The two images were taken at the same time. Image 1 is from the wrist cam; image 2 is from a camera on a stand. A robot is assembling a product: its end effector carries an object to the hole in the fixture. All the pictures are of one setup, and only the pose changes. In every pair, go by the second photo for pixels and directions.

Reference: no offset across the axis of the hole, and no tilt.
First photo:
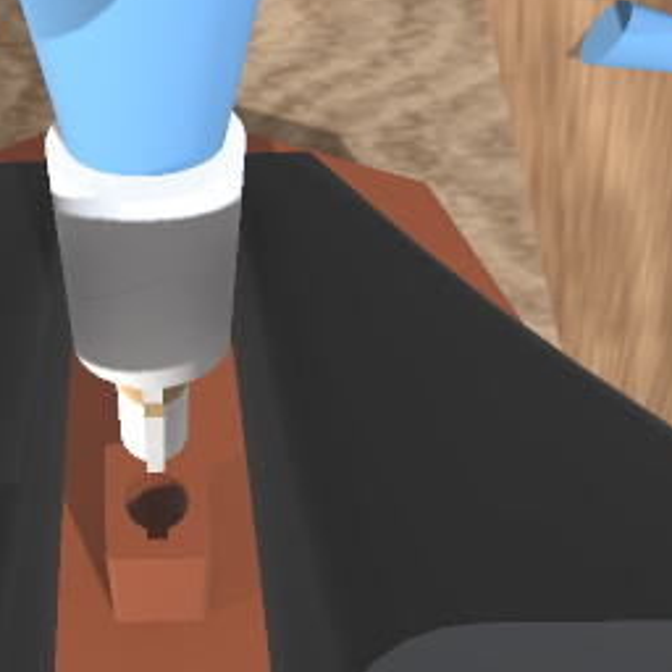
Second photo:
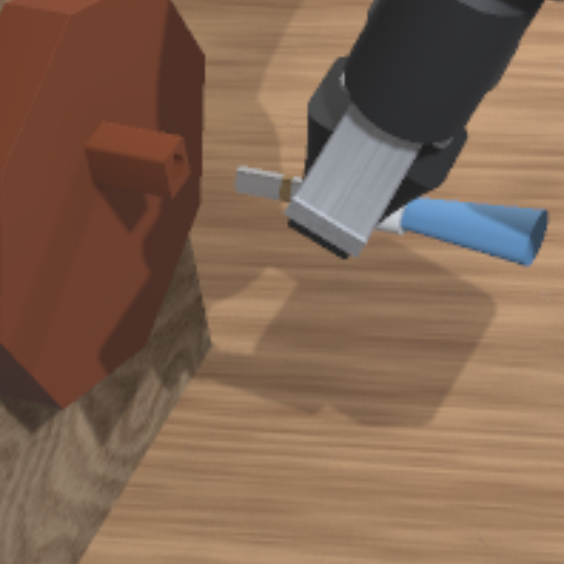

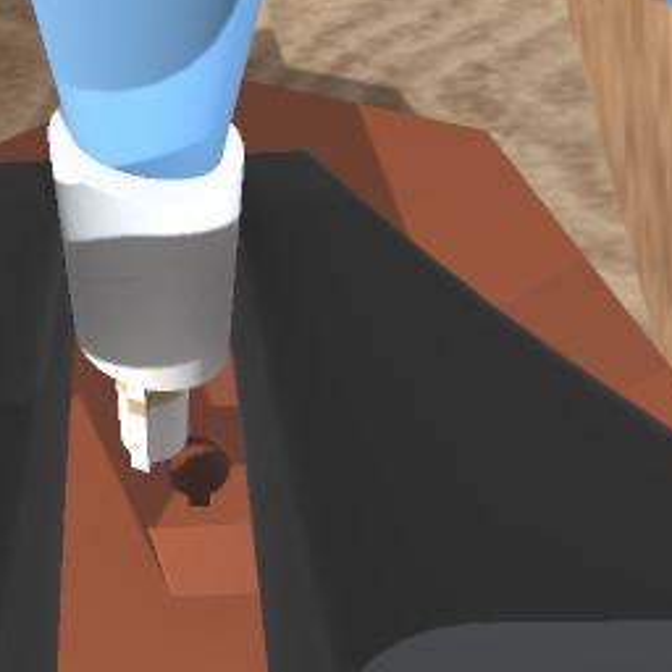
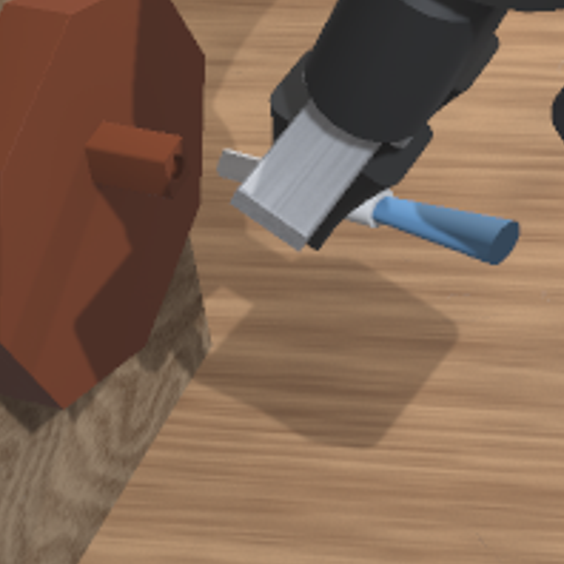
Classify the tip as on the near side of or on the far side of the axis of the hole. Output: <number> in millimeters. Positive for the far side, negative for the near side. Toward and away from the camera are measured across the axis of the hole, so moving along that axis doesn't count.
1.2
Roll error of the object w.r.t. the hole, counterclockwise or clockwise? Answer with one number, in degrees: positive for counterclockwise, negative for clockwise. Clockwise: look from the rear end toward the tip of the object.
-20
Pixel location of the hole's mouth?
(177, 167)
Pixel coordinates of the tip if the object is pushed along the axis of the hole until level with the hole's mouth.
(182, 156)
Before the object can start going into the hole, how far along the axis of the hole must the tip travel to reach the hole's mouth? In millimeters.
10.2 mm

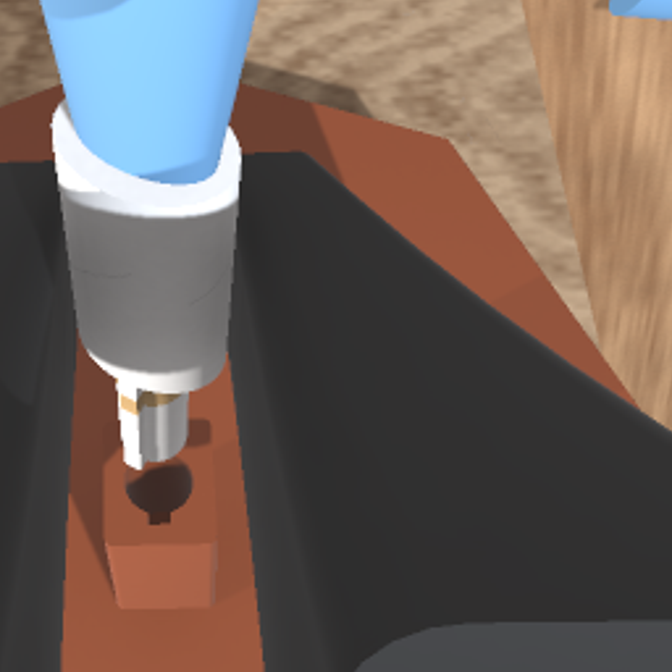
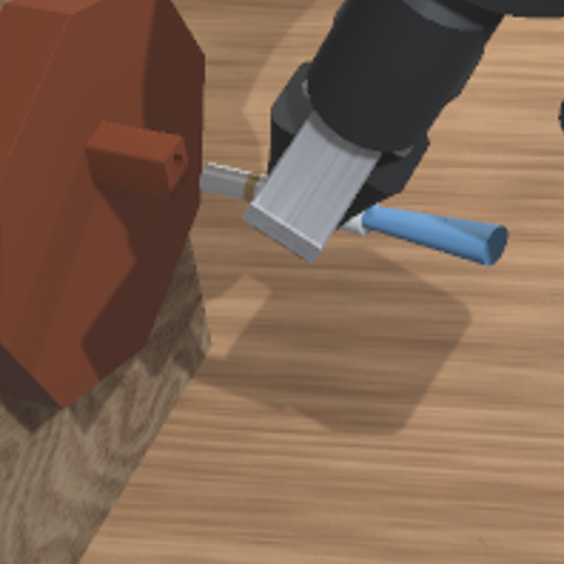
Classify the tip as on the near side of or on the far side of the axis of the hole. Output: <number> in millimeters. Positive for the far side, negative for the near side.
1.4
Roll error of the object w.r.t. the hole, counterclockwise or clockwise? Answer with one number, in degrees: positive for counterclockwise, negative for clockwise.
-30
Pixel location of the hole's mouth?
(177, 167)
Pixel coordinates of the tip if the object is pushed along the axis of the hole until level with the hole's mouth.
(179, 173)
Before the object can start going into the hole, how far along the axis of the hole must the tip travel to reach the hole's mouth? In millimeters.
6.4 mm

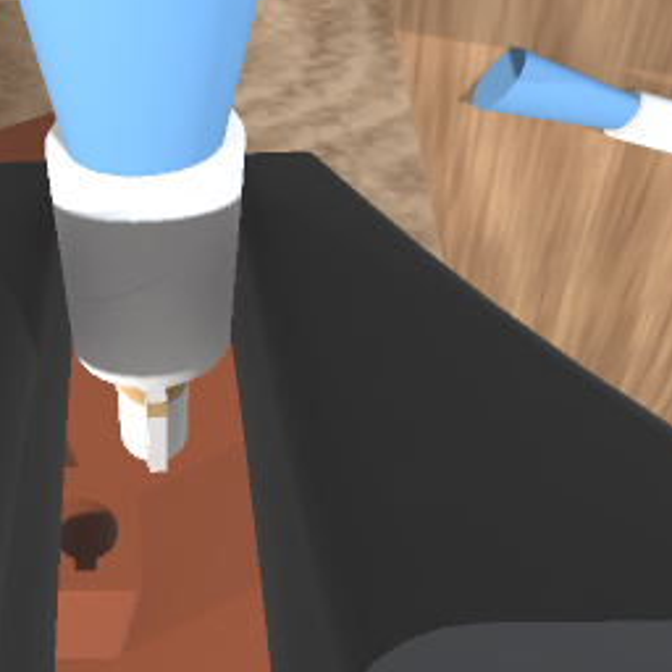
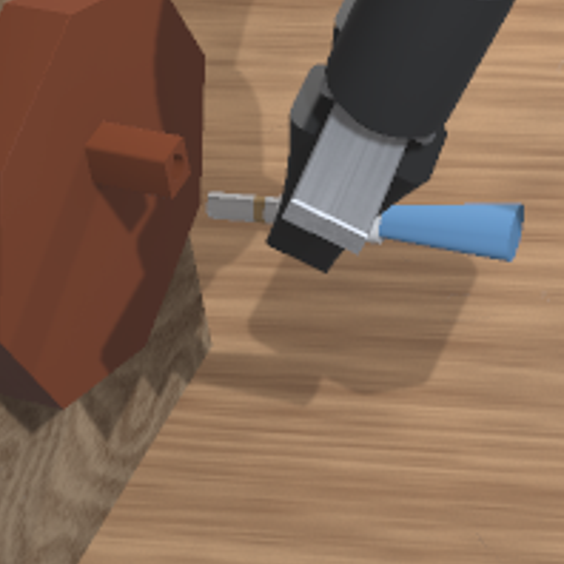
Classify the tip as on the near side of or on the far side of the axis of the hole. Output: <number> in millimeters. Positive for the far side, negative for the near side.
-0.6
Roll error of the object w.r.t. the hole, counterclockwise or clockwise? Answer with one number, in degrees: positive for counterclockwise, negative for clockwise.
2
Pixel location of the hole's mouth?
(177, 167)
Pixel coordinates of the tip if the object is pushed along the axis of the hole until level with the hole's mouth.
(170, 197)
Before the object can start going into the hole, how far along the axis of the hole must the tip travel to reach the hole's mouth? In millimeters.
10.0 mm

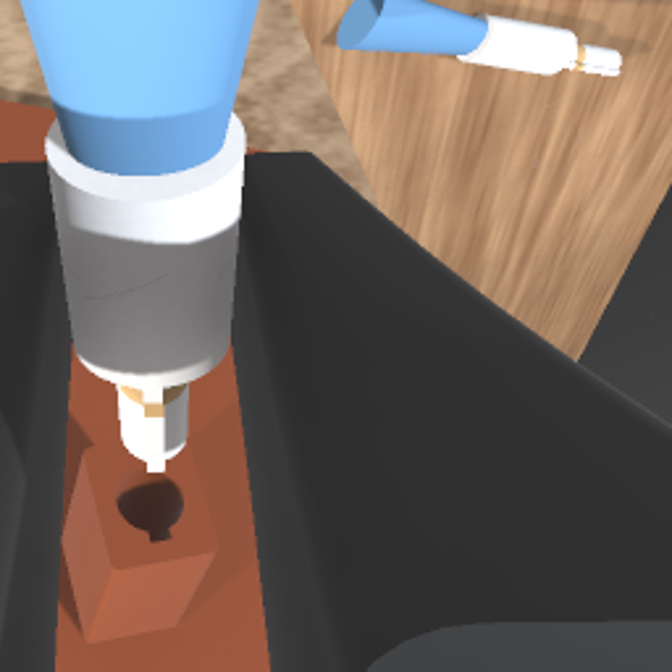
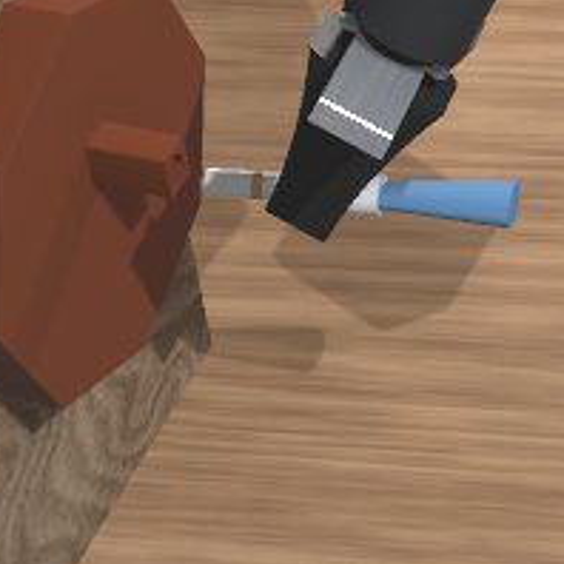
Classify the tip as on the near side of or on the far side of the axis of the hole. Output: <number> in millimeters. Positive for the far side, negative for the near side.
2.1
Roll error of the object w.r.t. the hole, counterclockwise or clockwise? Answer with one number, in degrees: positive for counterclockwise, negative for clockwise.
-13
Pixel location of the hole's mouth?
(177, 167)
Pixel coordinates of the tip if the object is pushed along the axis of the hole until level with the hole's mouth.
(179, 178)
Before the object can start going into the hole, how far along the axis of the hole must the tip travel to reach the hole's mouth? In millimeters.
6.9 mm

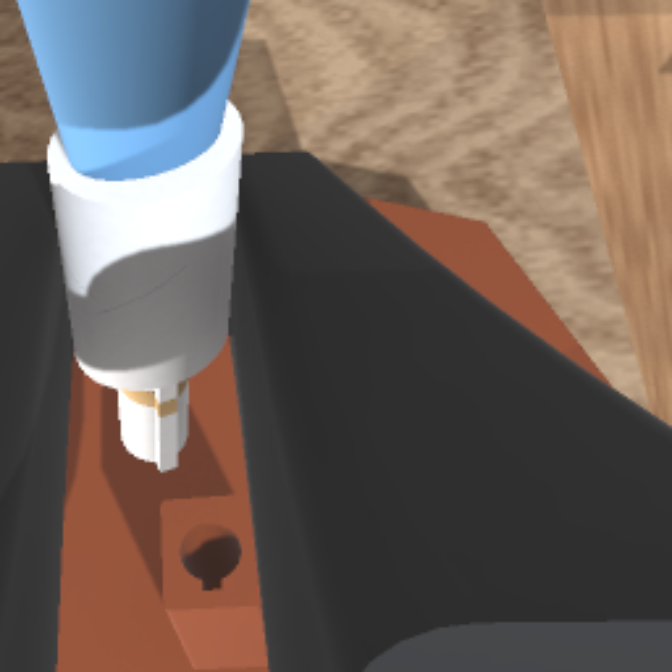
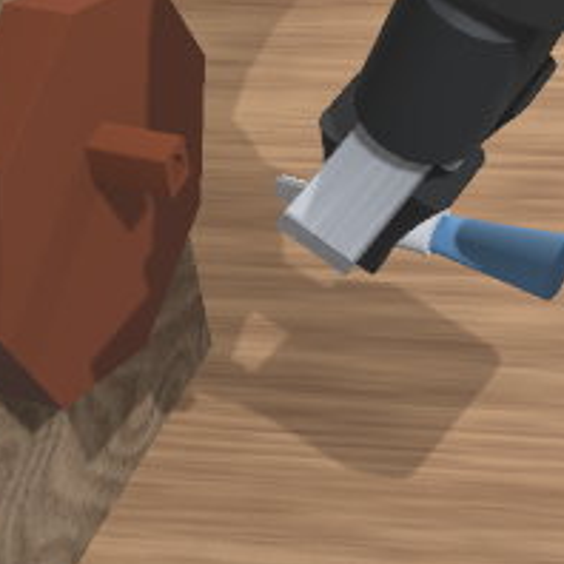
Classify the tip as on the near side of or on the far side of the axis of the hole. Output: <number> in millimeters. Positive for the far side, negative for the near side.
2.0
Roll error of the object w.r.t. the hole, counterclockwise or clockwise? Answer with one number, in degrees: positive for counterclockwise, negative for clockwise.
17
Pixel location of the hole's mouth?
(177, 167)
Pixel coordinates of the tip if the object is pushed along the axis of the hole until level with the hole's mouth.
(181, 167)
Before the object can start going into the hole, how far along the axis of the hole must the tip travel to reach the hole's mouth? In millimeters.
24.3 mm
